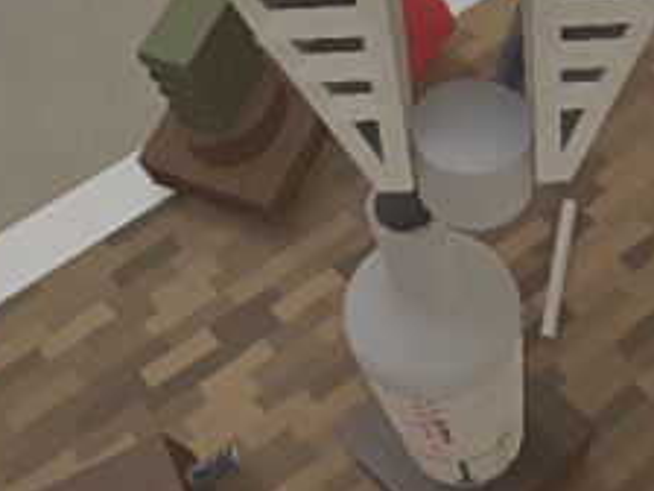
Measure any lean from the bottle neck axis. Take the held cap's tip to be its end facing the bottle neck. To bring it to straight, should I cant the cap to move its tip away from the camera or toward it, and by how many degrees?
Tip away from the camera, 6.0°

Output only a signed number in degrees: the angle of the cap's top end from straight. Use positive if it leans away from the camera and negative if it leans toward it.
6.0

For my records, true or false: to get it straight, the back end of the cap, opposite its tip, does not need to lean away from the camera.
True

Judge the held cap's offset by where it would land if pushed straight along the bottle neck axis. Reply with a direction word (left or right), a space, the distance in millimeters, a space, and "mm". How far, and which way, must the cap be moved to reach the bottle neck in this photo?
left 10.3 mm
